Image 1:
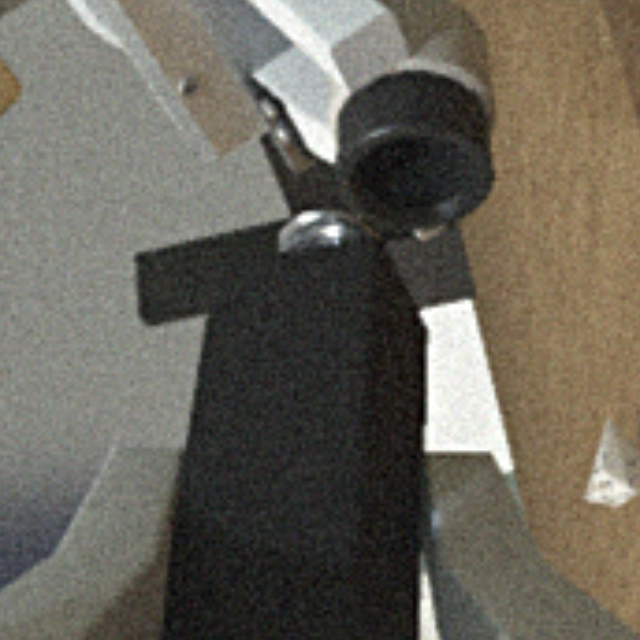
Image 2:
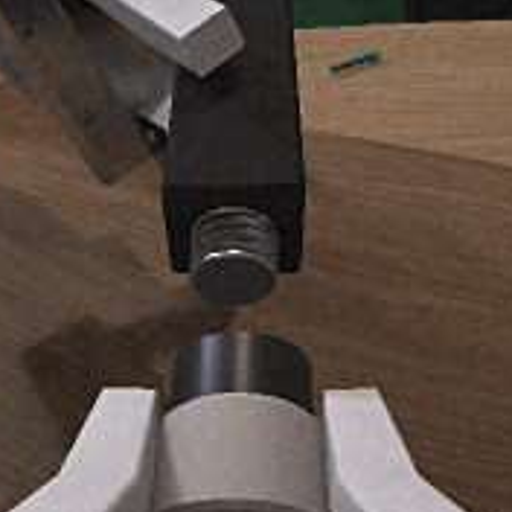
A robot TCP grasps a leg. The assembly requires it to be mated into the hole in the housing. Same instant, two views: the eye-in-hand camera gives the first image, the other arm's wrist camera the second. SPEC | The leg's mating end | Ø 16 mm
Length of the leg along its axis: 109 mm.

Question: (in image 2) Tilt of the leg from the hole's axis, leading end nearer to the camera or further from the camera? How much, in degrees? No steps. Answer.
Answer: further, 2°
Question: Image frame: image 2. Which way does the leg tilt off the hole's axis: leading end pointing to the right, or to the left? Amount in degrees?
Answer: right, 1°
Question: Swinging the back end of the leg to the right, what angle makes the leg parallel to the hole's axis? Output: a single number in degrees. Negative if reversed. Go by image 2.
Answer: +1
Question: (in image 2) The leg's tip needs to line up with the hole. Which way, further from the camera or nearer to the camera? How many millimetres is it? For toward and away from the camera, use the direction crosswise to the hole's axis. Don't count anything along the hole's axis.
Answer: further, 13.4 mm
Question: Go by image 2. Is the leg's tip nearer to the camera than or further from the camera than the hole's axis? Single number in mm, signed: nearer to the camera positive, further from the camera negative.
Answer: +13.4
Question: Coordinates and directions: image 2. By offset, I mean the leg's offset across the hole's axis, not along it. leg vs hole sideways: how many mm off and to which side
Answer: 2.1 mm, left
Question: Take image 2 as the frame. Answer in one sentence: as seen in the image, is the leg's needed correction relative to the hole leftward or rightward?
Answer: Its needed correction is rightward.
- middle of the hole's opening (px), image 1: [414, 182]
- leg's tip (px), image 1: [329, 241]
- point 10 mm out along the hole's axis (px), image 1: [416, 231]
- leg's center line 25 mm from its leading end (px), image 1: [317, 379]
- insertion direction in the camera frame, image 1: [0.03, -0.76, 0.65]
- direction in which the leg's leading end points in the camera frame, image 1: [0.07, -0.76, 0.65]
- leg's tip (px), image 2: [233, 282]
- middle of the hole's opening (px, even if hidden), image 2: [242, 370]
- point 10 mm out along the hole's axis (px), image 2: [243, 325]
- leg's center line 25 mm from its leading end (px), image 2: [235, 179]
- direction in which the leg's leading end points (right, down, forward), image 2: [0.00, 0.74, -0.67]
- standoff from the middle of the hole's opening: 9.6 mm
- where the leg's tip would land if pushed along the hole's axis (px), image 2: [231, 326]
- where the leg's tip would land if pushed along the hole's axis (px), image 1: [331, 194]
